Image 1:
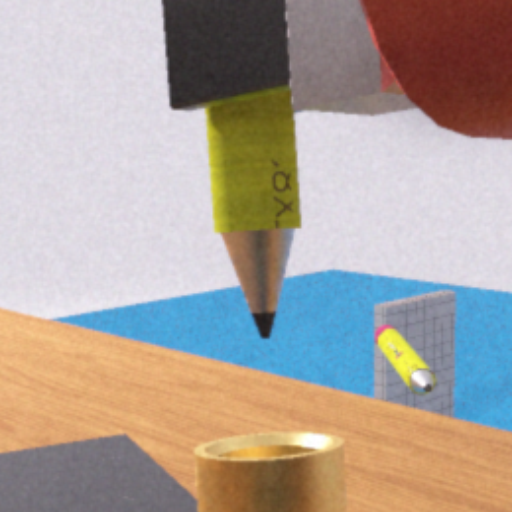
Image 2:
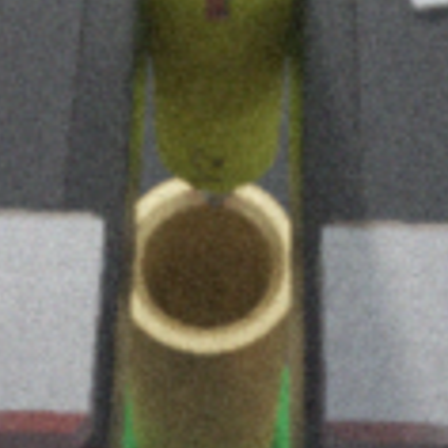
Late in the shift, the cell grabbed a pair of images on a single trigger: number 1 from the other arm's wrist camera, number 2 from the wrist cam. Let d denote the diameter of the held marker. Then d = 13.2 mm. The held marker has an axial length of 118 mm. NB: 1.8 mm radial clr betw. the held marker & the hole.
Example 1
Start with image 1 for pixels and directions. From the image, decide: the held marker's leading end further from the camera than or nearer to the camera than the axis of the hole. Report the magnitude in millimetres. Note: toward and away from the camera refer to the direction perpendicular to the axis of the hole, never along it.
1 mm further
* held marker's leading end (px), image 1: (265, 338)
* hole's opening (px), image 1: (268, 445)
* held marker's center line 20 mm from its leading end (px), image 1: (256, 205)
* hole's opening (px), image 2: (207, 260)
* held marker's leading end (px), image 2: (215, 202)
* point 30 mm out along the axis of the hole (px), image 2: (208, 148)
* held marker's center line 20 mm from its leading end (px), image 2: (217, 118)
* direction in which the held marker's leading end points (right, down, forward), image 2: [-0.01, 0.59, 0.81]
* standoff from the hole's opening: 16 mm
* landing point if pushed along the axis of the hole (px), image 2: (214, 259)
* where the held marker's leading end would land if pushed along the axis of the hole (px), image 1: (272, 444)
